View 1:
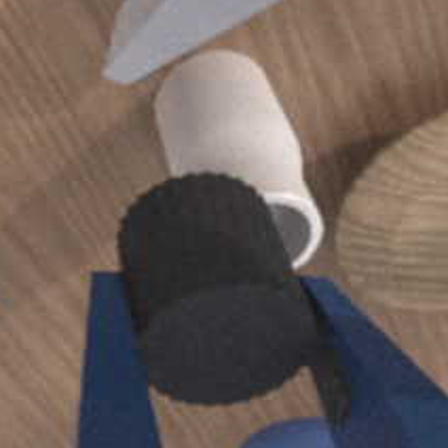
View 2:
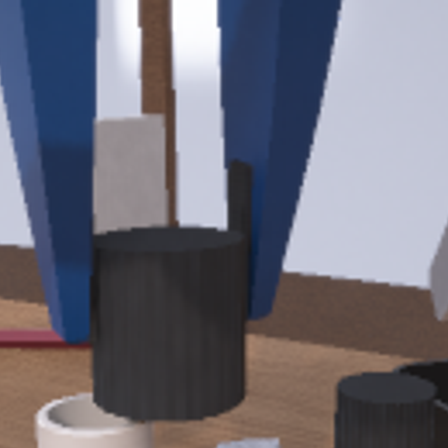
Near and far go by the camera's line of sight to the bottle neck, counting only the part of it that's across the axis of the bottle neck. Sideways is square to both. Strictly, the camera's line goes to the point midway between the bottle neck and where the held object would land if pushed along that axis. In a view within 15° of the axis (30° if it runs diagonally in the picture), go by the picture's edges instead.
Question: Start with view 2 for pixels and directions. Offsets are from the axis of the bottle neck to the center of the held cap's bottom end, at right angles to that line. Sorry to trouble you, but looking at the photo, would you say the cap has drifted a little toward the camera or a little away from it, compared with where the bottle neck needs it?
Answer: away
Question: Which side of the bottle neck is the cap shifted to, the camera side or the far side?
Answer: The far side, 3.0 mm.
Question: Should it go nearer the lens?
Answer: Yes
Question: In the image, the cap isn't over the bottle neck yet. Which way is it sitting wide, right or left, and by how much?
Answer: Right, 14.9 mm
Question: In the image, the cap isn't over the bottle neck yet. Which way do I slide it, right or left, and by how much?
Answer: Left, 14.9 mm
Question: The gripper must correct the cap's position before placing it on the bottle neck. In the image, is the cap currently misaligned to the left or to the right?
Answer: To the right
